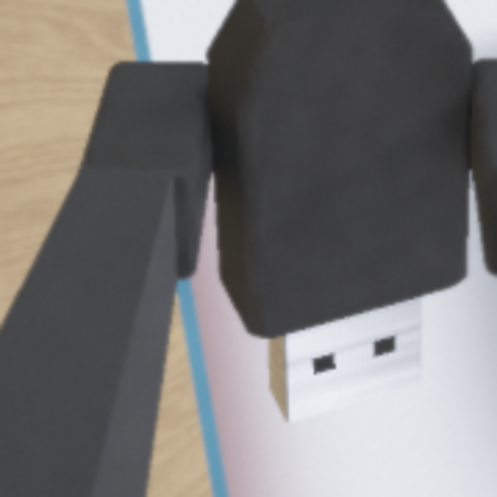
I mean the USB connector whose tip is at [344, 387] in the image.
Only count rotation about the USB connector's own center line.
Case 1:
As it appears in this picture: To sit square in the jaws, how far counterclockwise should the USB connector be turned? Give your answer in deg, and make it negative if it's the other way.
-22

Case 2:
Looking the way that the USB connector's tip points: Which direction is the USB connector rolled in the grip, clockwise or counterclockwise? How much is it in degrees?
22° counterclockwise

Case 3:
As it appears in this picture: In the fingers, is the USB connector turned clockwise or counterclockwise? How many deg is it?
22° counterclockwise

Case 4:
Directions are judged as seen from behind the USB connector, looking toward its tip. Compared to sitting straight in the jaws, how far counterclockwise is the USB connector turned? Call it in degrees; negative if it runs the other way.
22
